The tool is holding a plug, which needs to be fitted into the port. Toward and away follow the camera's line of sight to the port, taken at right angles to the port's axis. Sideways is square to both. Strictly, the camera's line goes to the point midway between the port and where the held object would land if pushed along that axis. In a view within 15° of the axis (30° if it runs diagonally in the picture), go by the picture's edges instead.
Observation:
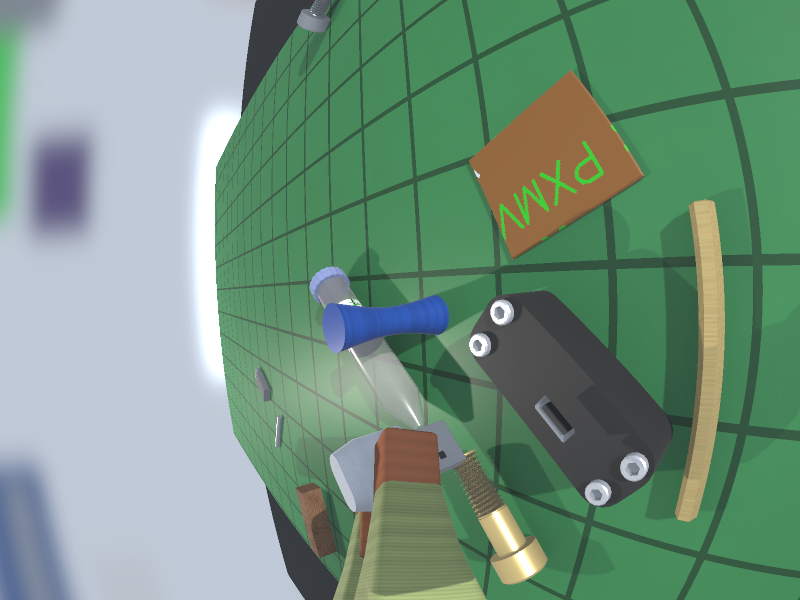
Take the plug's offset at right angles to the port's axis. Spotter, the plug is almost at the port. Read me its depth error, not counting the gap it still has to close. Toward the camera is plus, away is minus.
-17.4 mm
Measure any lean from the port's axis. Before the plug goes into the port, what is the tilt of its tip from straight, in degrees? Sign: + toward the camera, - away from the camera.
+6°
